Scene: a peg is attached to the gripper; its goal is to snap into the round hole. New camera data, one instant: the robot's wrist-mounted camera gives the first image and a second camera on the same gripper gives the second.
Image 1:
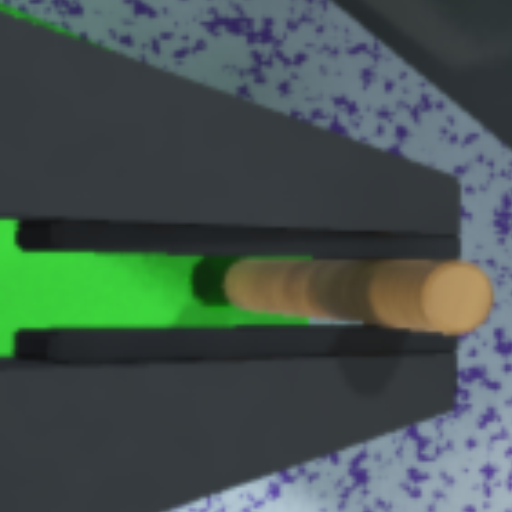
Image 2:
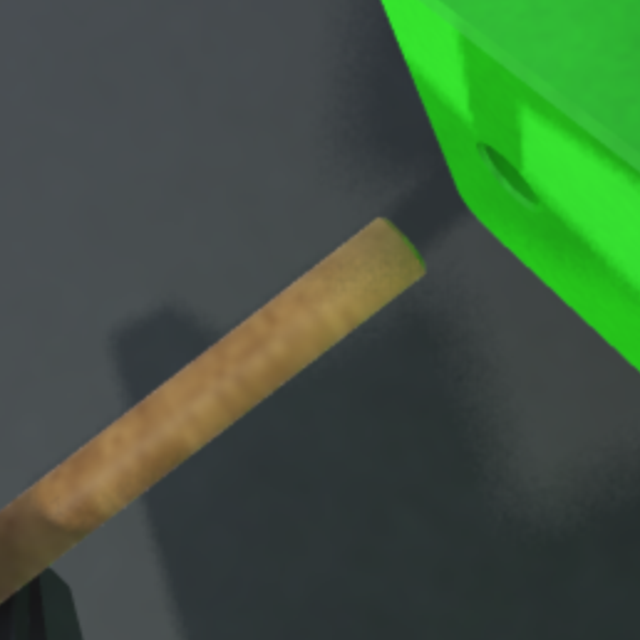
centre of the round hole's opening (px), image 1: [221, 279]
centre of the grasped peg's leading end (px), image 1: [250, 284]
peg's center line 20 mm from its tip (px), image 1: [317, 288]
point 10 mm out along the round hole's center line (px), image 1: [250, 280]
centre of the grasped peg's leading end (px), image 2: [405, 242]
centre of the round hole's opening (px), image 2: [508, 177]
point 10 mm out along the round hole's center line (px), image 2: [380, 276]
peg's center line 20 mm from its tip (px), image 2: [151, 439]
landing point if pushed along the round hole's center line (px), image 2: [500, 169]
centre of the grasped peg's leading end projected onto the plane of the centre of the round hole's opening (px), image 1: [228, 283]
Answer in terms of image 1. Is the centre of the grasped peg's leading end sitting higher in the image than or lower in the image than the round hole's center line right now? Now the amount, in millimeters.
0.4 mm lower
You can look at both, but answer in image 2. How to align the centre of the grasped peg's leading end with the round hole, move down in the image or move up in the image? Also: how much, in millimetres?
0.7 mm down
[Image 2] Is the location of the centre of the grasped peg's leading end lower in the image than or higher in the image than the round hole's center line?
higher
